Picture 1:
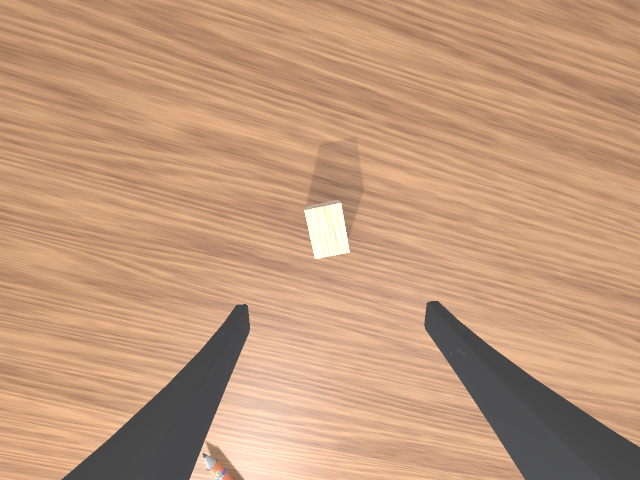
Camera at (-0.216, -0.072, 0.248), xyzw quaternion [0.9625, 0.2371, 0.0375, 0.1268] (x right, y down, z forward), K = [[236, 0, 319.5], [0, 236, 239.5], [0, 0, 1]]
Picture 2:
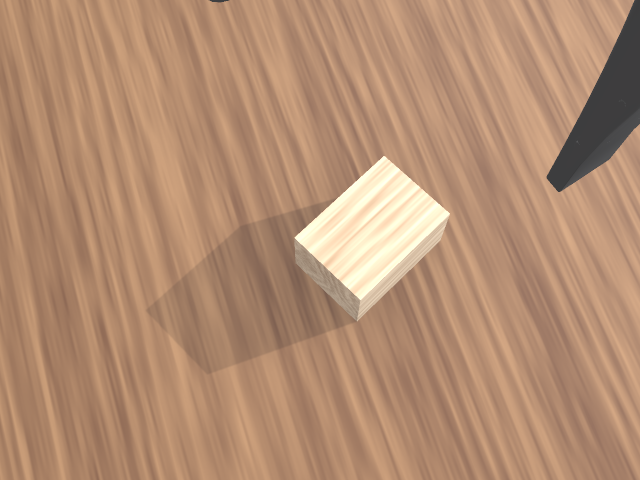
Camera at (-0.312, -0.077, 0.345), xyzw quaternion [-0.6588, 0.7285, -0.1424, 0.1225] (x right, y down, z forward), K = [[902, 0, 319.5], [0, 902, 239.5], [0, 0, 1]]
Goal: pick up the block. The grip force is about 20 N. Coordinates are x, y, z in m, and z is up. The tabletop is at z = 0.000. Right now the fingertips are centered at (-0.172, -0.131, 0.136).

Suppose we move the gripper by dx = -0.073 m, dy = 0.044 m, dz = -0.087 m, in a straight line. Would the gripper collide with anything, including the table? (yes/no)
no

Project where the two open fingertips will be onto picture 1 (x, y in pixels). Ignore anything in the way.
(217, 176) and (334, 174)
